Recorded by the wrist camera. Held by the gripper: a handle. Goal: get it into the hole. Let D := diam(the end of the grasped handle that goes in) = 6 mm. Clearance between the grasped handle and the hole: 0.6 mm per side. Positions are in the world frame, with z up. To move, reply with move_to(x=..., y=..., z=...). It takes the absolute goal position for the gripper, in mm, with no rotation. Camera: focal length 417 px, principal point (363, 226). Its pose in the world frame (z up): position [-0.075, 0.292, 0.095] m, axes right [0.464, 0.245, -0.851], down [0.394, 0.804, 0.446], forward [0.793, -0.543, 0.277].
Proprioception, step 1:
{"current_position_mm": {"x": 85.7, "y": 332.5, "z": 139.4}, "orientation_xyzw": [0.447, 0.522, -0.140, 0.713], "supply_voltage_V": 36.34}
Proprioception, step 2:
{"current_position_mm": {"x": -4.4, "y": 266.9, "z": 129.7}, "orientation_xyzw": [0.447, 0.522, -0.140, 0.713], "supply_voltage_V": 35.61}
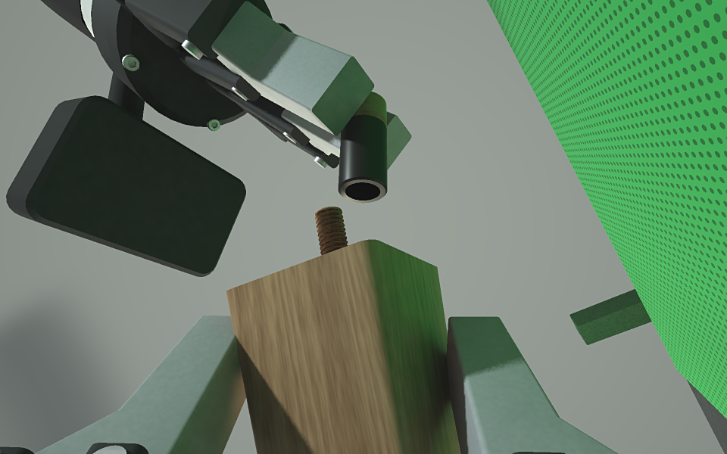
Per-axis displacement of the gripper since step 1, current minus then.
{"x": -90.1, "y": -65.6, "z": -9.7}
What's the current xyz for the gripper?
{"x": -4.4, "y": 266.9, "z": 129.7}
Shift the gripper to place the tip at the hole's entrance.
move_to(x=-4.6, y=266.8, z=121.0)
